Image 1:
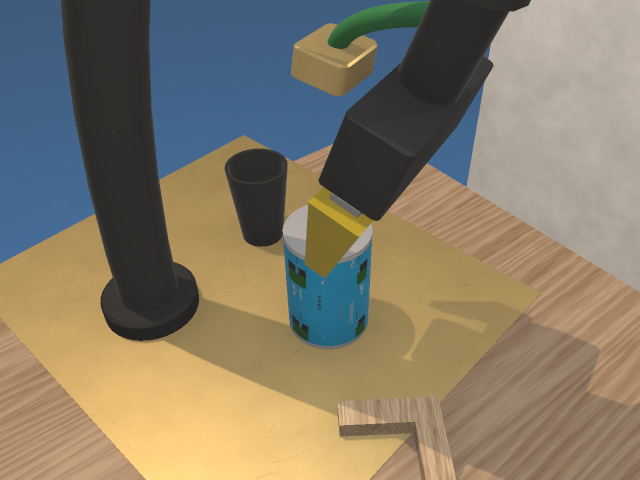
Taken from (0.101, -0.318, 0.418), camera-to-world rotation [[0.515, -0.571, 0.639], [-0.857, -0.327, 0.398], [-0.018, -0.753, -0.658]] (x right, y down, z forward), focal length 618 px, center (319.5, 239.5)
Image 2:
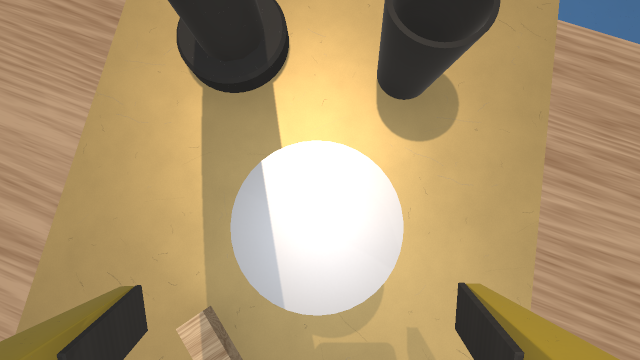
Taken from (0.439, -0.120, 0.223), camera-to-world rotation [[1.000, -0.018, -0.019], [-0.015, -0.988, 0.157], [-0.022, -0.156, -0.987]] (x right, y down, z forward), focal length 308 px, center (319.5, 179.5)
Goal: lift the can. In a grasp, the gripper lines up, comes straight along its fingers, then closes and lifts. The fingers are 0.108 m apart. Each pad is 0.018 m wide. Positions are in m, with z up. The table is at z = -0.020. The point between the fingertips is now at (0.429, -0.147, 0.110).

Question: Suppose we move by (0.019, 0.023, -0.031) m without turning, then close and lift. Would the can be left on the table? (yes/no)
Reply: no
